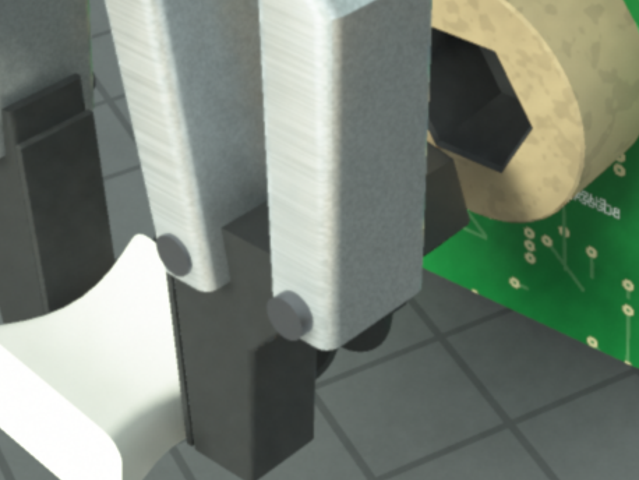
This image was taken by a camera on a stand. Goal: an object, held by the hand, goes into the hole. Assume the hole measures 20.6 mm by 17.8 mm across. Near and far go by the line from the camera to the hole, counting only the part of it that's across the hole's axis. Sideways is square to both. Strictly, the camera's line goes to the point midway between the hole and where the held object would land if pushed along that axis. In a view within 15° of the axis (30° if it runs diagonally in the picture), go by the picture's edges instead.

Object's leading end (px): (420, 185)
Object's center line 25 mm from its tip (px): (280, 274)
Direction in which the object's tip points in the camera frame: [0.61, -0.46, 0.64]
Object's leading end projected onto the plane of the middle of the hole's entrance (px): (468, 146)
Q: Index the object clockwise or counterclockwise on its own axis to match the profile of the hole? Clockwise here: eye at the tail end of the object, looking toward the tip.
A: Counterclockwise
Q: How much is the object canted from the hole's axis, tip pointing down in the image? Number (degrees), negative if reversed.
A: 5
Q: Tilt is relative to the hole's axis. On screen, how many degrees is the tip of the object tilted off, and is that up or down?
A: 5°, down
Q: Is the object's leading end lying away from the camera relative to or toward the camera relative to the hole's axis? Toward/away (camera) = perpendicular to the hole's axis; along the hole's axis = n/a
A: Away
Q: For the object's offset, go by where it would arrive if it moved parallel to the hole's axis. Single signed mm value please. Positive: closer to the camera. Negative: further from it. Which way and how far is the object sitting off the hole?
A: -5.4
